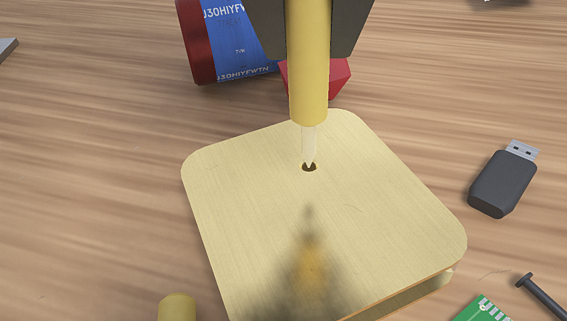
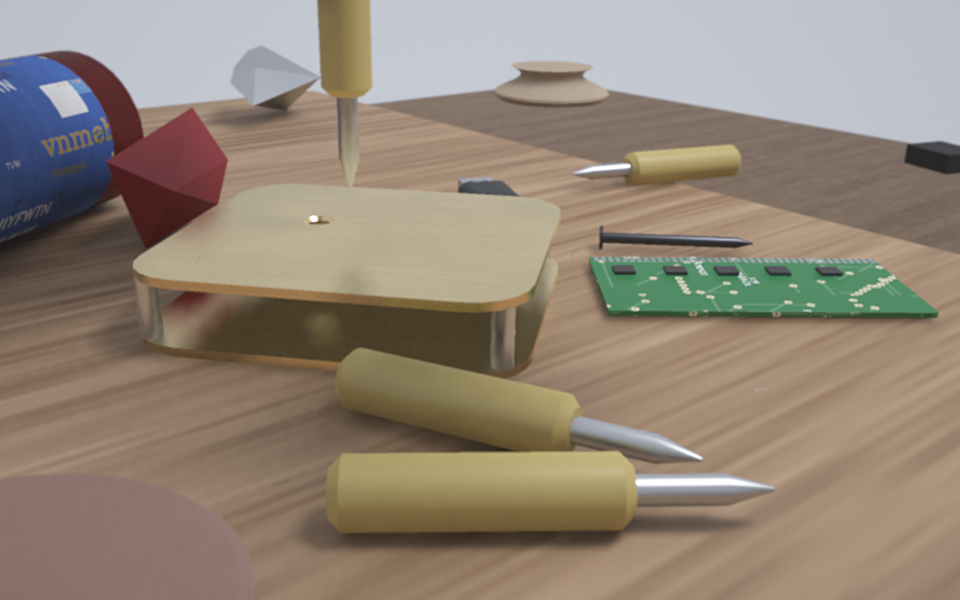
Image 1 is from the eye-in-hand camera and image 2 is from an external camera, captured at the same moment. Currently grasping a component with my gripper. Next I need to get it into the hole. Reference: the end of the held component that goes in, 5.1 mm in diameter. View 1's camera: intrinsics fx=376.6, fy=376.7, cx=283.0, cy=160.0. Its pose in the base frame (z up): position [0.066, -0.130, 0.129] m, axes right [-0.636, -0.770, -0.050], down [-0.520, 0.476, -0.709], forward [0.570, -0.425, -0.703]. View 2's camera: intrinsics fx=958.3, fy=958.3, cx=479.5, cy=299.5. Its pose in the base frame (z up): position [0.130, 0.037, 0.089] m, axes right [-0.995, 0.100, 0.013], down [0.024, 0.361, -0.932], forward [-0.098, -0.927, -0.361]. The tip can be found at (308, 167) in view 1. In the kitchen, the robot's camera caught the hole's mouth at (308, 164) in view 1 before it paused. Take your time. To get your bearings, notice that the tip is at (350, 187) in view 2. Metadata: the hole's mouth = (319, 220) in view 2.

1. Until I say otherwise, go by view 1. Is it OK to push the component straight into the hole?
No. Move the component 11.5 mm away from the viewer. Then guide it straight in.
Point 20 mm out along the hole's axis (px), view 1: (308, 127)
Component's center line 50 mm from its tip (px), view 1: (308, 41)
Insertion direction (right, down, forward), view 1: [0.05, 0.71, 0.70]
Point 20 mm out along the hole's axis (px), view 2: (315, 143)
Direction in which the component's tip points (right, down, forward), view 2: [-0.02, 0.93, 0.36]
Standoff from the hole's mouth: 10.5 mm
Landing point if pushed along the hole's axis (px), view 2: (351, 228)
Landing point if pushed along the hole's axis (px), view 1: (308, 185)
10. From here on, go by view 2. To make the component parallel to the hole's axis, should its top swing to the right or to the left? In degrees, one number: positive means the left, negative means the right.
0
